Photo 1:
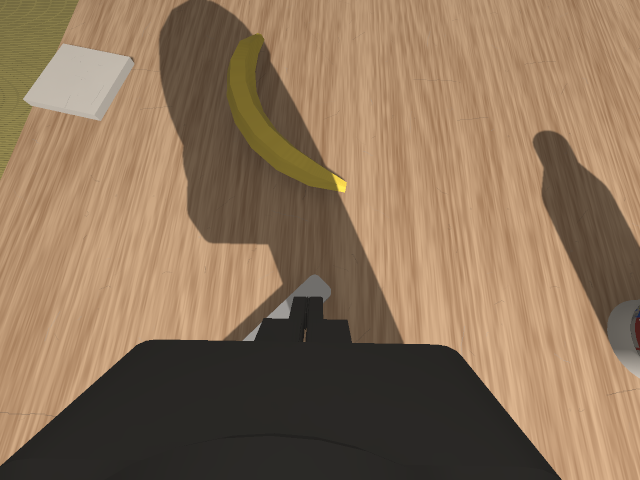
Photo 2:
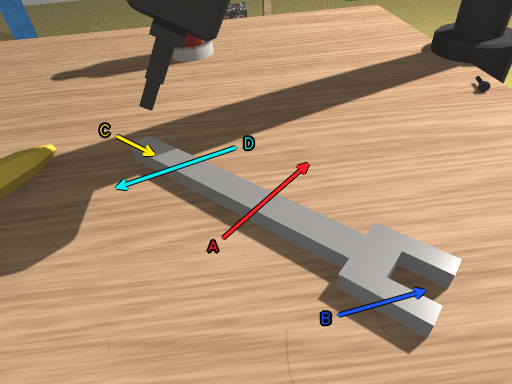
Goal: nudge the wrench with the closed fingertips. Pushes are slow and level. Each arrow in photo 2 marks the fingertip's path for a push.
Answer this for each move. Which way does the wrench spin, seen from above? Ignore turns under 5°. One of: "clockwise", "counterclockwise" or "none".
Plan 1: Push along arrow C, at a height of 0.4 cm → none
